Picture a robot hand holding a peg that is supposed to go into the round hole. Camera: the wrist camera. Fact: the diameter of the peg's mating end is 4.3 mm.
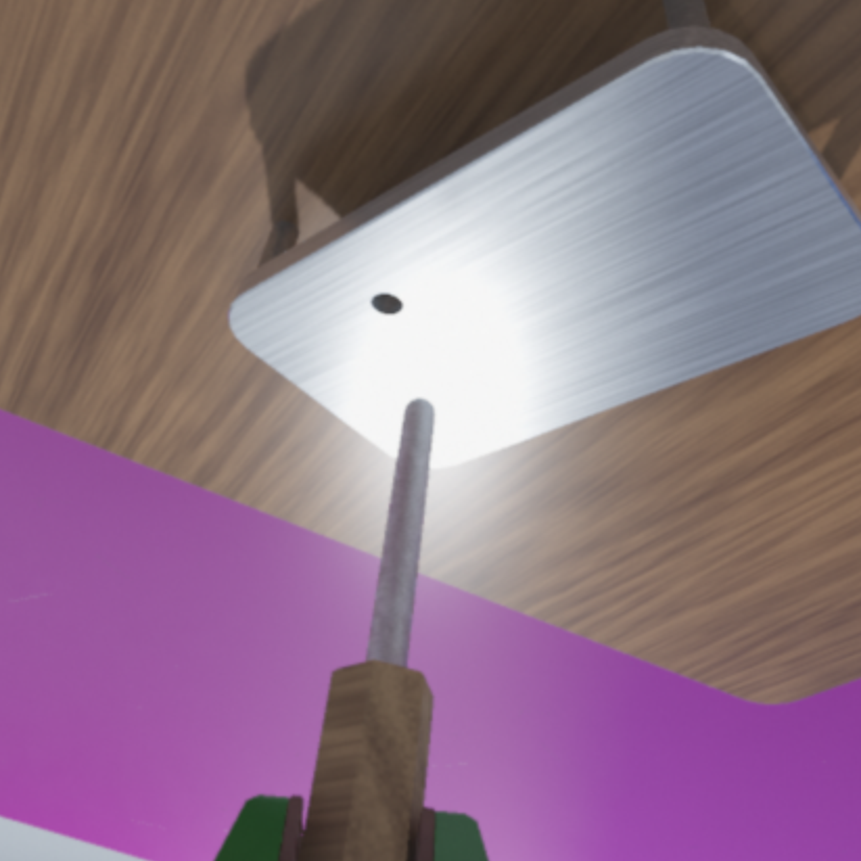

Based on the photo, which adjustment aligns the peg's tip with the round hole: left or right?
left
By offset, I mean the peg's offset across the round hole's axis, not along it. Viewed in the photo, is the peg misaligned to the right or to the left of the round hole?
Right
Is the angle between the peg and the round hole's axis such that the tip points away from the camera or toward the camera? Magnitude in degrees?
0.4 degrees toward
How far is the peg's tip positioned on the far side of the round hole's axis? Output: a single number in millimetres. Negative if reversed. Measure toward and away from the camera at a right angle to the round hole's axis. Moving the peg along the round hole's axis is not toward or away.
-4
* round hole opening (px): (387, 304)
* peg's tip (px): (421, 400)
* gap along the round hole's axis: 19 mm
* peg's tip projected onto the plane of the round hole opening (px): (436, 294)
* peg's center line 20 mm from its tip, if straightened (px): (400, 547)
